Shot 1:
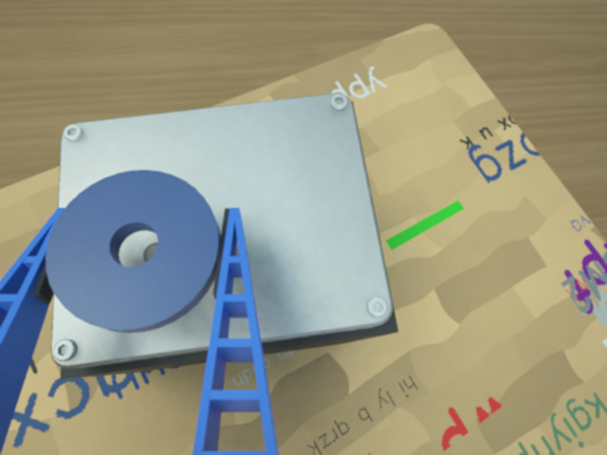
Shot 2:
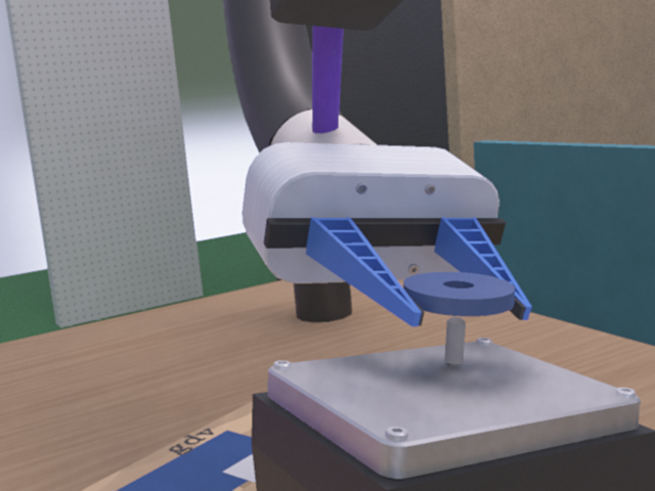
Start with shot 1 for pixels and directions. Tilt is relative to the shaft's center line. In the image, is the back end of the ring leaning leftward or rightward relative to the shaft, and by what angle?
Rightward, 2.5°

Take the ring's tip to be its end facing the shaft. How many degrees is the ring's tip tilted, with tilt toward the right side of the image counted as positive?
-2.5°

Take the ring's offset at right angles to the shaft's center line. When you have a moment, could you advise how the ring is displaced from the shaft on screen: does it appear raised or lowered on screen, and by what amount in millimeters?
Lowered, 1.2 mm

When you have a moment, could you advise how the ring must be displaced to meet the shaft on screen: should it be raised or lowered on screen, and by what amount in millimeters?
Raised, 1.2 mm

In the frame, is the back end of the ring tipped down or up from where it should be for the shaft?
up

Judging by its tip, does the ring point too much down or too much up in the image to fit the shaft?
down

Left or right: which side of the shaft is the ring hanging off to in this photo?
left

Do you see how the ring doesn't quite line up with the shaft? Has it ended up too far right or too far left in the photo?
It's ended up too far left.
